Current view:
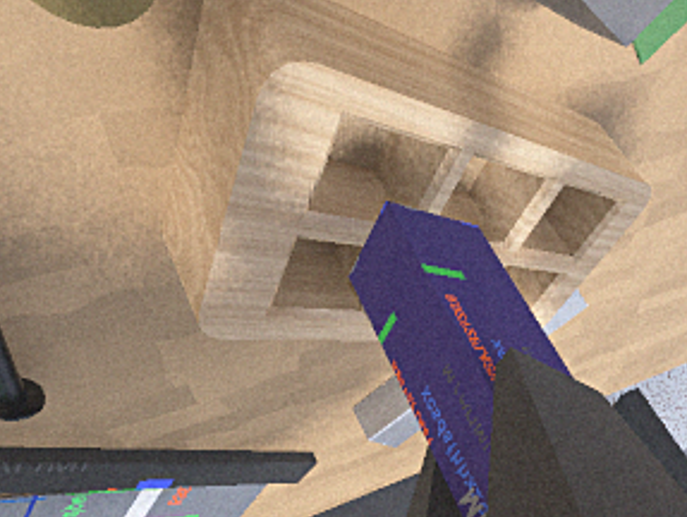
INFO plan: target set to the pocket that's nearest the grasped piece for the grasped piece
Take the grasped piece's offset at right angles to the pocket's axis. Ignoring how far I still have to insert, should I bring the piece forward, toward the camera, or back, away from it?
I should bring it forward.
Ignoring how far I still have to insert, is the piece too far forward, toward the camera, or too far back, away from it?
It's too far back.
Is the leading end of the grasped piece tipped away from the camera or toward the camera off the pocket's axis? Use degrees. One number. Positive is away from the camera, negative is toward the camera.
3.7
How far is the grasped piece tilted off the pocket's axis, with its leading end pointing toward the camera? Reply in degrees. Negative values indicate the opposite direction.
-3.7
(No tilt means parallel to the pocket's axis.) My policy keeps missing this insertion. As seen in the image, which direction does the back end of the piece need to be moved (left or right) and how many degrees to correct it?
Right, 1.6 degrees
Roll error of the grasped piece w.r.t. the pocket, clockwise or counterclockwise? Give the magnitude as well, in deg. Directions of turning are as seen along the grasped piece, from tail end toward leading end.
1.4° clockwise
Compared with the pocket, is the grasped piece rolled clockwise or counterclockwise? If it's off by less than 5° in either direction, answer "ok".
ok
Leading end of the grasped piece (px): [414, 250]
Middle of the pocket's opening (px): [382, 184]
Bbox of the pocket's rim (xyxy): [310, 122, 452, 232]
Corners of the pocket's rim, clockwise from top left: [347, 122], [452, 153], [410, 232], [310, 216]
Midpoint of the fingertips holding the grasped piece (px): [510, 415]
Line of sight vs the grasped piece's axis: 47.2°
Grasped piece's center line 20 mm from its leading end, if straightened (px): [462, 331]
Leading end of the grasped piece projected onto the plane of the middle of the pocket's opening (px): [385, 202]
